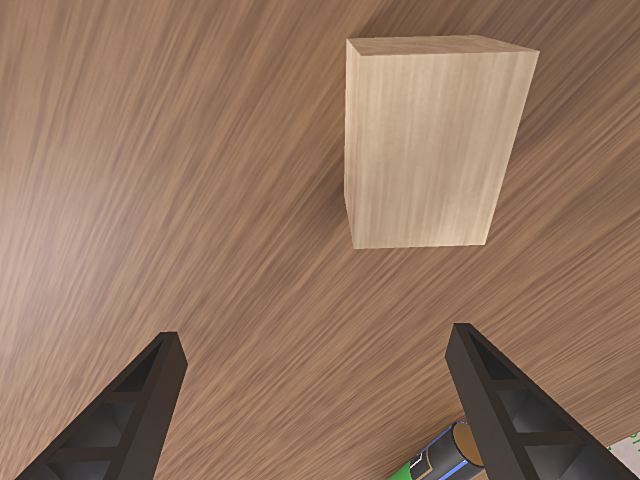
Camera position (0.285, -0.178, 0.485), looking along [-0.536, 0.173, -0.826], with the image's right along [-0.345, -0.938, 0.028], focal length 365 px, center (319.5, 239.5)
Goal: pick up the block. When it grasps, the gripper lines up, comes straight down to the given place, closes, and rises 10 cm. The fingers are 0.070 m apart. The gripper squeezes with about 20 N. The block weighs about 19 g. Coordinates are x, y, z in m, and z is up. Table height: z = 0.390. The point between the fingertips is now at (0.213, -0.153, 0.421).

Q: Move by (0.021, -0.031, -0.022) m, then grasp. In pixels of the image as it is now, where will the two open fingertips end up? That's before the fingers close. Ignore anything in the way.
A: (266, 204) and (527, 198)

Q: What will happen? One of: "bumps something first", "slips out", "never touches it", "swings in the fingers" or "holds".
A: holds

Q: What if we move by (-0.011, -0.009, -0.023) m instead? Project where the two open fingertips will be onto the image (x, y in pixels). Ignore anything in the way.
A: (245, 304) and (459, 298)

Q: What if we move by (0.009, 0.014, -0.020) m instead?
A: (143, 287) and (376, 281)
